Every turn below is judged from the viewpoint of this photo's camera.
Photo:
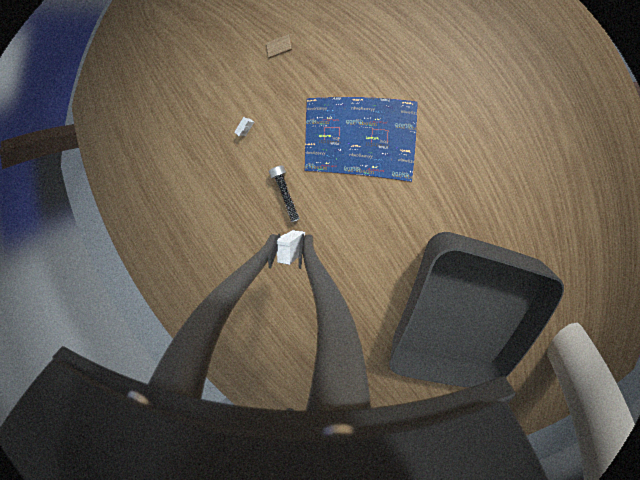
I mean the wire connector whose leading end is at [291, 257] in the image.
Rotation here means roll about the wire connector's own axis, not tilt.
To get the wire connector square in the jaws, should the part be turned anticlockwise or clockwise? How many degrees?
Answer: anticlockwise, 20.9 deg
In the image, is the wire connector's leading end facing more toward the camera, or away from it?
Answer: away
